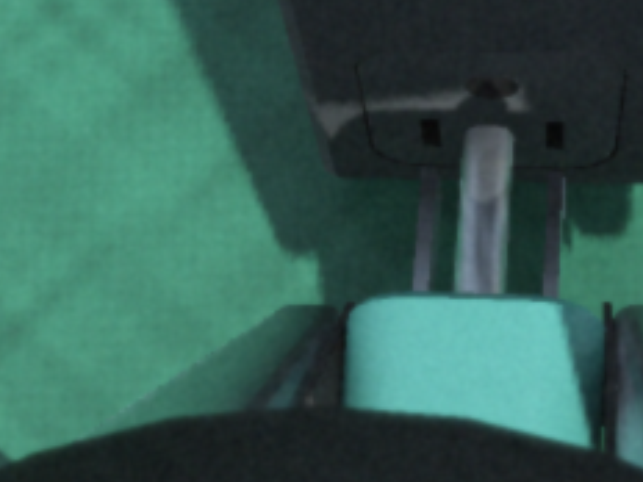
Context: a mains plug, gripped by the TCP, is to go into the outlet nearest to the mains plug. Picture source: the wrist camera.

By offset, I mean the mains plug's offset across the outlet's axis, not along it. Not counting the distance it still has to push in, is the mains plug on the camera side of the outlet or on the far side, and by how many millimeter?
On the far side, 1.9 mm.

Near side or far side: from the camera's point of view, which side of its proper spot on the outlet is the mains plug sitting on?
Far side

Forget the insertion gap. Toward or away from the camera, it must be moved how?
Toward the camera

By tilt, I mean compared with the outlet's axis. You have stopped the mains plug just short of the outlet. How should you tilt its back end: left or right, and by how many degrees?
Right, 2°
